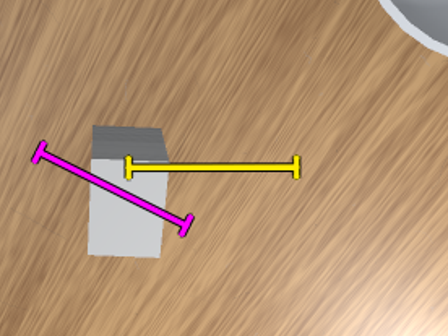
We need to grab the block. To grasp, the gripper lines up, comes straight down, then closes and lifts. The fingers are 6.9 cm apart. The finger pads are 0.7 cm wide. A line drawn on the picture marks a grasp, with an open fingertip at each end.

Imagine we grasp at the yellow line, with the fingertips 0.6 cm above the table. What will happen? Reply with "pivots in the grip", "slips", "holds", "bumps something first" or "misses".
bumps something first
